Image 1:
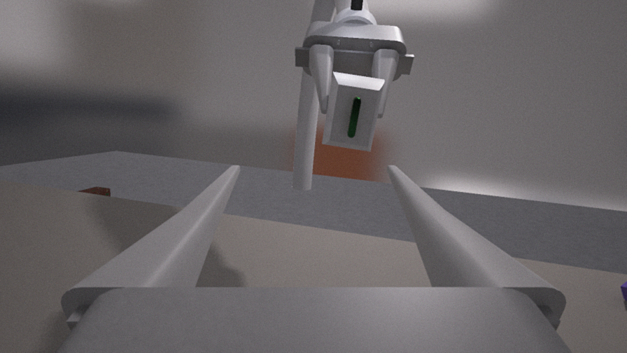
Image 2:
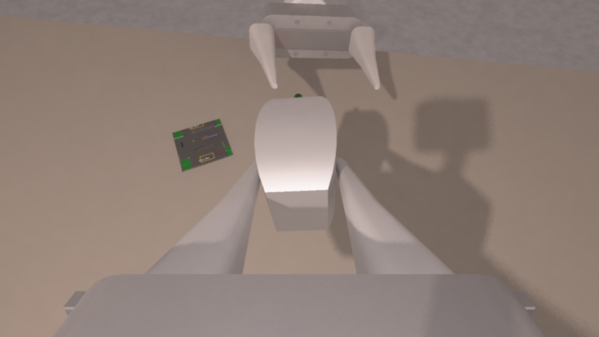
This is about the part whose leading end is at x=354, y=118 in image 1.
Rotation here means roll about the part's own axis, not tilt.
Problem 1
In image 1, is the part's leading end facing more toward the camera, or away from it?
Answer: toward

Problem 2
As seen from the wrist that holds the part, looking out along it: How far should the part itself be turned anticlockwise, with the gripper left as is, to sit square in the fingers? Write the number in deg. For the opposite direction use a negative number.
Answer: -4.3

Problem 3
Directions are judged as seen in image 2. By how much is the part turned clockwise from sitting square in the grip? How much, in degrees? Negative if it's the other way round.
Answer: -4.3
